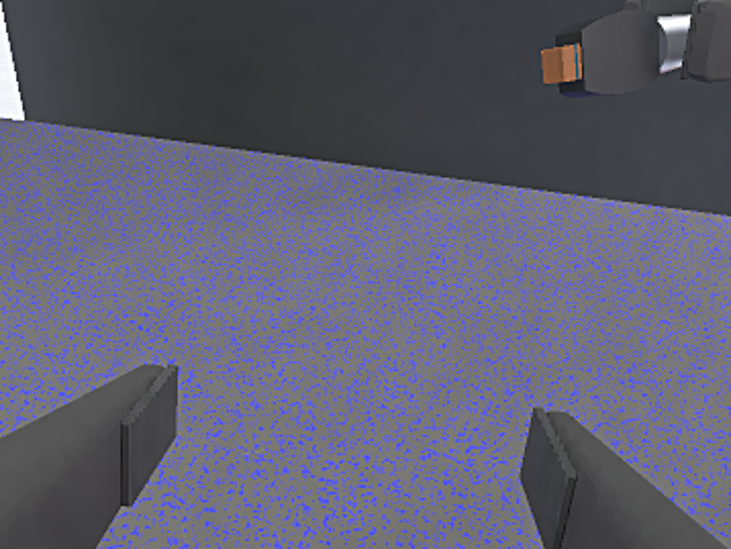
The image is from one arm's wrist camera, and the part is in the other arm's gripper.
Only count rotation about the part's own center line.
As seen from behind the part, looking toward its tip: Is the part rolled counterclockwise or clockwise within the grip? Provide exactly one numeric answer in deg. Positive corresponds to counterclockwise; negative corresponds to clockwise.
-15
